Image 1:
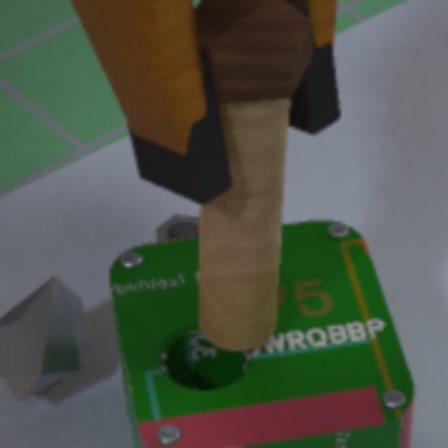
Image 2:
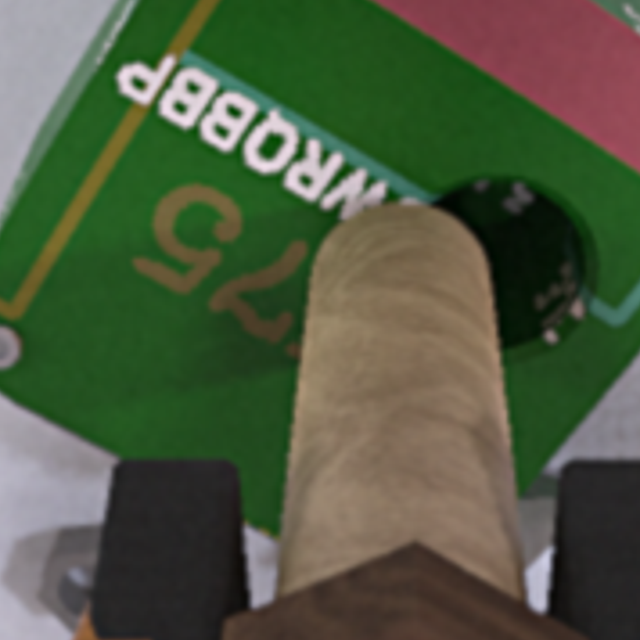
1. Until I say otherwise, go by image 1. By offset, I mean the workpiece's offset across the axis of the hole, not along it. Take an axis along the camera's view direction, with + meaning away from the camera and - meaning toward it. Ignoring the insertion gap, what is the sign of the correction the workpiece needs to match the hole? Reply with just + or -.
-
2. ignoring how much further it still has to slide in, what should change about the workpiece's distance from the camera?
make it closer
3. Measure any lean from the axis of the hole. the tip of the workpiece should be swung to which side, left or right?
right
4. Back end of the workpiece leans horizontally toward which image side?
Right
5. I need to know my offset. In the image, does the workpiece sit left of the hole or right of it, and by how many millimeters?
Right of it, 6.9 mm
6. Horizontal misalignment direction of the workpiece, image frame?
right
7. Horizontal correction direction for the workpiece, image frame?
left
